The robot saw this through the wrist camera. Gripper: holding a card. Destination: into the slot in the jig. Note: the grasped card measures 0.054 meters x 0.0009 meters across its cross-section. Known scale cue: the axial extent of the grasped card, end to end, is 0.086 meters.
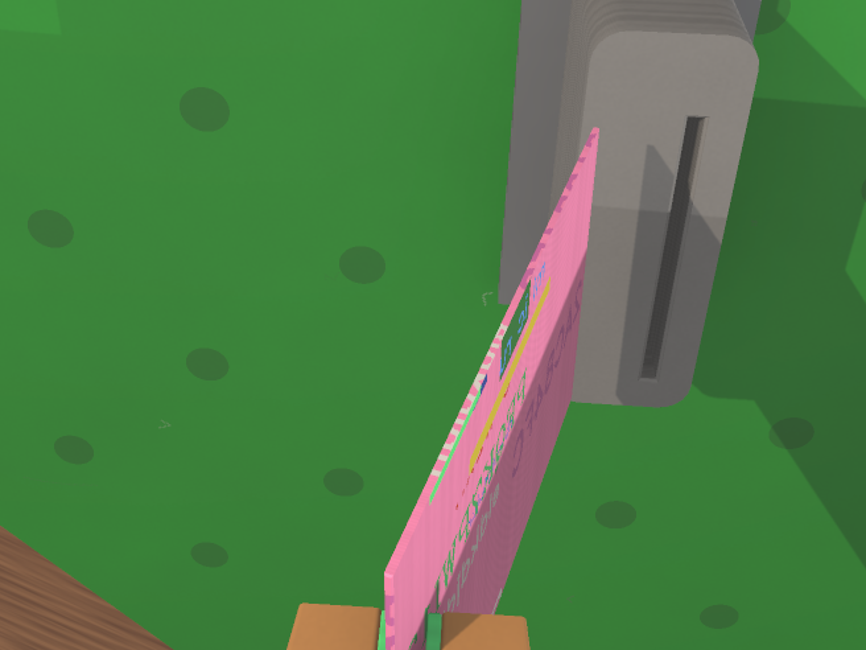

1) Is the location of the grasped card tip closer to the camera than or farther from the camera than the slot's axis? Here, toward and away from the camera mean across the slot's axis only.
closer

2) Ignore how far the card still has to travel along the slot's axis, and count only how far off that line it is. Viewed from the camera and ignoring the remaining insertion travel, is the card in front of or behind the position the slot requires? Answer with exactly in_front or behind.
in_front

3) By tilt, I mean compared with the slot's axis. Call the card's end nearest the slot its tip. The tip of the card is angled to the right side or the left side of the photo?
It is angled to the right side.

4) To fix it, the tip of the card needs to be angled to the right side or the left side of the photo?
It needs to be angled to the left side.

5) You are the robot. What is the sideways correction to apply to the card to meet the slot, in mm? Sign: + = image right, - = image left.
+15 mm

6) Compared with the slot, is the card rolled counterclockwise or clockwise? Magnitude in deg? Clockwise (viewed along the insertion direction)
counterclockwise, 1°

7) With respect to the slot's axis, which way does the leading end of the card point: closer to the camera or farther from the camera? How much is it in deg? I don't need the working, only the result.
farther, 4°

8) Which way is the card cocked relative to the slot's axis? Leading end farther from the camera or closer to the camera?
farther

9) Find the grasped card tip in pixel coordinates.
(581, 272)

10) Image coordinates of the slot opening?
(670, 260)

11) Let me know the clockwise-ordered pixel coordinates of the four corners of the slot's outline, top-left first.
(688, 118), (705, 119), (655, 380), (641, 379)

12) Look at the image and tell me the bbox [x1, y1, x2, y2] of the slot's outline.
[641, 118, 705, 380]

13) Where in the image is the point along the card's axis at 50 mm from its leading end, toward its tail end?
(493, 494)

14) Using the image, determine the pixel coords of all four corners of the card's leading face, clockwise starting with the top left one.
(592, 134), (598, 135), (572, 390), (567, 389)

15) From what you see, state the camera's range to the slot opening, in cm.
19.8 cm

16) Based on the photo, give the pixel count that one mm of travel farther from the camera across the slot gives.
4.6

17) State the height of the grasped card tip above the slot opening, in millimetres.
12 mm

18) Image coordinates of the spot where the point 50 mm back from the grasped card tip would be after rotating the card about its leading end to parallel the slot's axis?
(606, 514)
